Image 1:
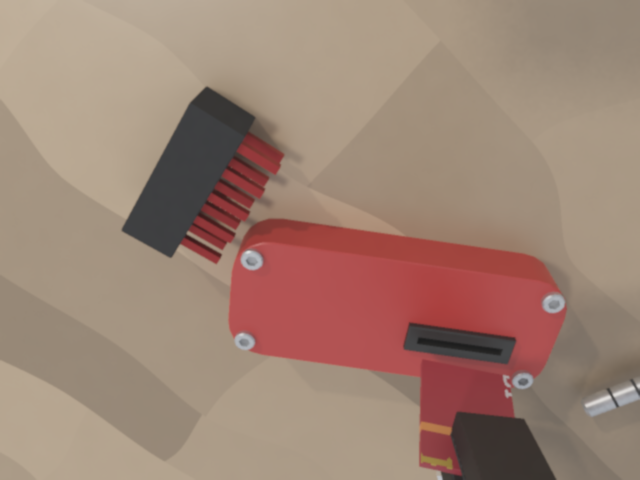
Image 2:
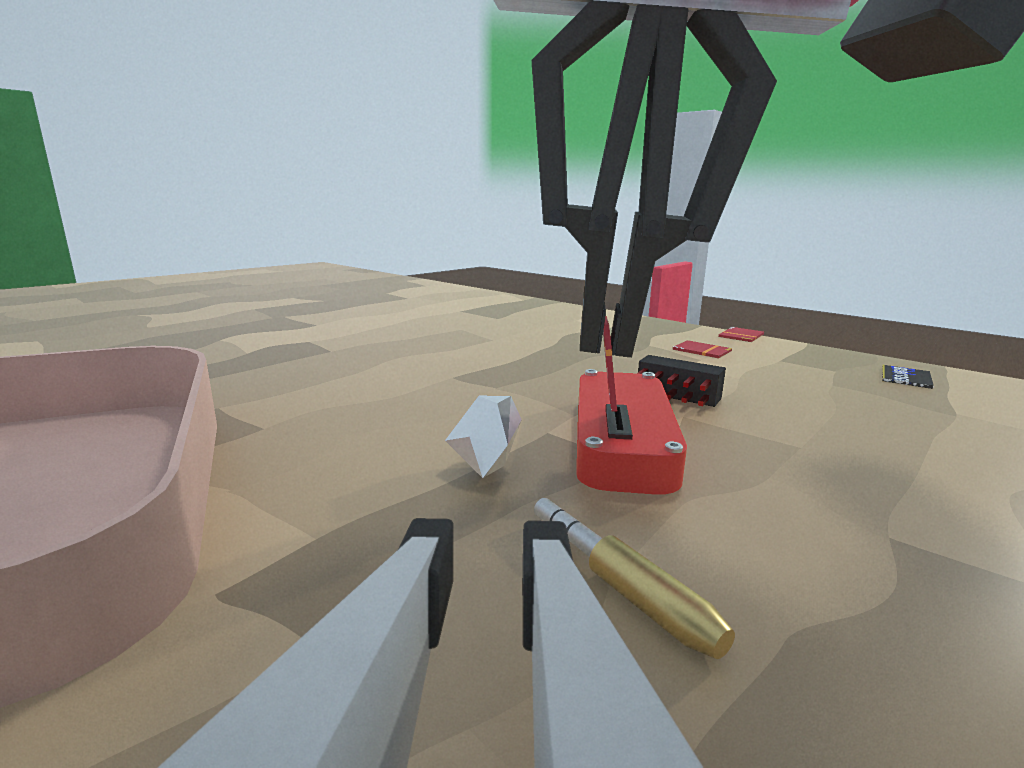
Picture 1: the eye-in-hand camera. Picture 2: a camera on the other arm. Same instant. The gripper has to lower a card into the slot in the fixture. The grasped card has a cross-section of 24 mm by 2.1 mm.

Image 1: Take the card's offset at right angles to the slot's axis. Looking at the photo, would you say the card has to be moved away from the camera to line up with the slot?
No

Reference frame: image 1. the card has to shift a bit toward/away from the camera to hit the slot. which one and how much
toward, 3 mm
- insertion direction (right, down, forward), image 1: [0.05, -0.47, 0.88]
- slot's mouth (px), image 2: (618, 417)
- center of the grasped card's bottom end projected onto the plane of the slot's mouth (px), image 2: (611, 418)
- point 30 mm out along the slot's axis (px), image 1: (480, 426)
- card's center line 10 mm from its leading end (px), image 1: (466, 398)
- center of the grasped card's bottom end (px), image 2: (612, 402)
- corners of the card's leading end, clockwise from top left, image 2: (608, 394), (614, 394), (617, 411), (611, 411)
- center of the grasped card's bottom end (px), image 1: (464, 369)
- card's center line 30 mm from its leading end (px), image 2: (605, 325)

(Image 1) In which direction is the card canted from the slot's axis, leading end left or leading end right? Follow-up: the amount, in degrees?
right, 8°

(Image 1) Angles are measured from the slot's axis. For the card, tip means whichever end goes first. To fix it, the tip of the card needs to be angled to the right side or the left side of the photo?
It needs to be angled to the left side.
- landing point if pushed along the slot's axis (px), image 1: (460, 354)

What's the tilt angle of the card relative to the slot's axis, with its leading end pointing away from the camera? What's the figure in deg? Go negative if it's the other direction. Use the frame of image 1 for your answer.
-6

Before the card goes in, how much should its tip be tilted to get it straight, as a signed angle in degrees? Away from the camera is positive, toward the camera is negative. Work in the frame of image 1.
+6°
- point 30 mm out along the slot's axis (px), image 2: (624, 343)
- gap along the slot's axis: 0.007 m
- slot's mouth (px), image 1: (459, 346)
